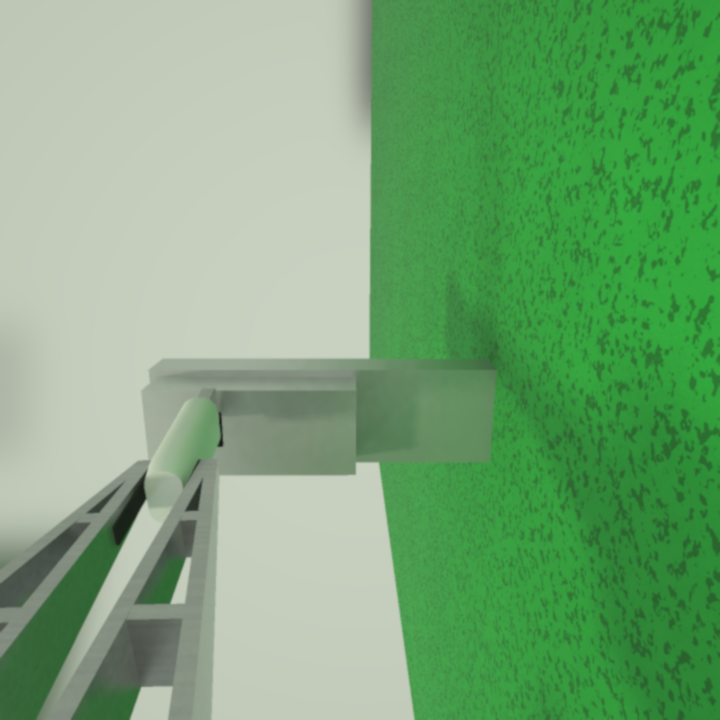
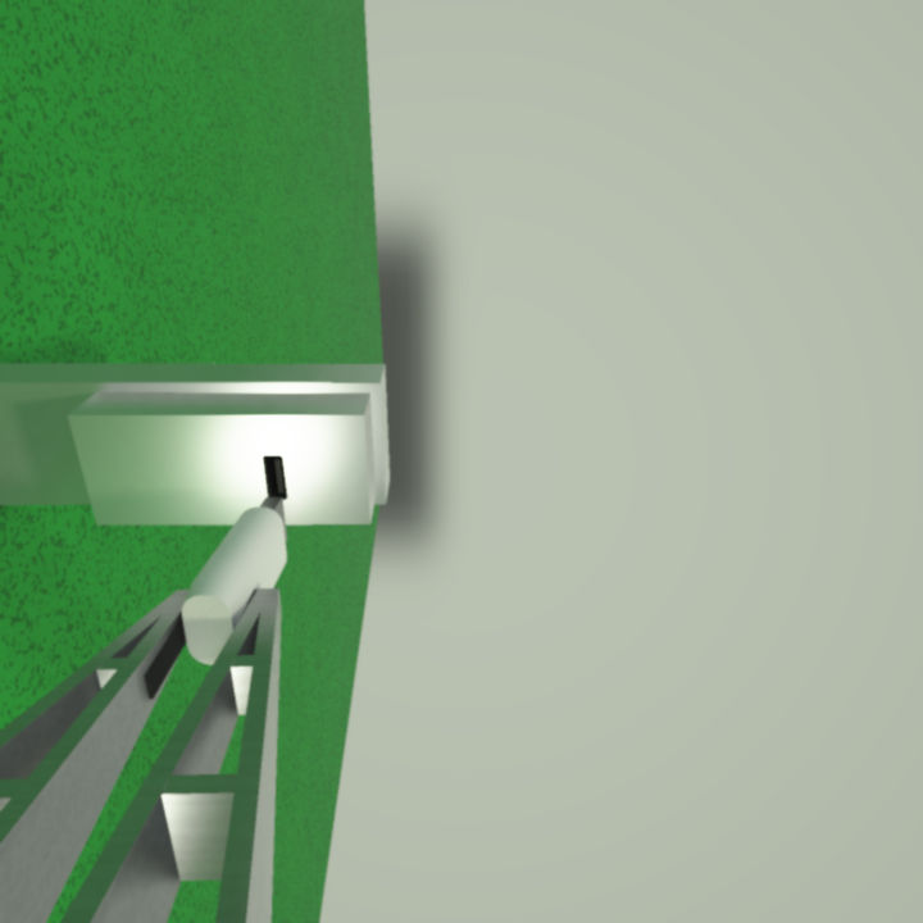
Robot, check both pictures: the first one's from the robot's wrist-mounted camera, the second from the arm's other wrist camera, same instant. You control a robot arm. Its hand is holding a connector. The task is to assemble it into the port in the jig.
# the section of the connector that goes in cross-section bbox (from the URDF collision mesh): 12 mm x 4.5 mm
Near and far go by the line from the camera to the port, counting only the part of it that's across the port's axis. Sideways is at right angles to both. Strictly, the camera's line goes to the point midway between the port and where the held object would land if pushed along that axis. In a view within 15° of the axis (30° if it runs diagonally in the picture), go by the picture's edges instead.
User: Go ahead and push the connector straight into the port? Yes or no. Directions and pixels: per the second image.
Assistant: No. Swing the connector's back end 4° to the right and 5° away from the viewer, pivoting on its tip. Shift the connector 4 mm to the left and 9 mm toward the viewer. Then push it straight in.
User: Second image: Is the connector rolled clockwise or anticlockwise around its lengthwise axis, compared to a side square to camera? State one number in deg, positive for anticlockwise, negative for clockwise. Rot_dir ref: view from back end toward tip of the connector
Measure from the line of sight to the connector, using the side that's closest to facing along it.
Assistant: 33
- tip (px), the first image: (210, 404)
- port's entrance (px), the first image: (214, 429)
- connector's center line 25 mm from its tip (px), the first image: (191, 444)
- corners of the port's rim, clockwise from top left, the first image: (205, 412), (221, 412), (223, 447), (208, 447)
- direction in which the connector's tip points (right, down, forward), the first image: [-0.04, -0.38, 0.93]
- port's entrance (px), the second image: (275, 477)
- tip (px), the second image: (276, 518)
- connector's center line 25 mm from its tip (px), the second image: (248, 565)
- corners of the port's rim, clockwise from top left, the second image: (261, 455), (282, 455), (288, 499), (267, 499)
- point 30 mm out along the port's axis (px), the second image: (244, 543)
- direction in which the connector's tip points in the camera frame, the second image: [0.00, -0.34, 0.94]
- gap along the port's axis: 3 mm
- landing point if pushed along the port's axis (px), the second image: (279, 512)
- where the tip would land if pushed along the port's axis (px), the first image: (213, 401)
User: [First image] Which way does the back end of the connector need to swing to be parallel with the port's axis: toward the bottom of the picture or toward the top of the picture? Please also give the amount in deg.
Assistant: up, 7°
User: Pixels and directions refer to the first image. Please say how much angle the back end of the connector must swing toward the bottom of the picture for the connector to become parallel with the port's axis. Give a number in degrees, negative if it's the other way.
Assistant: -7
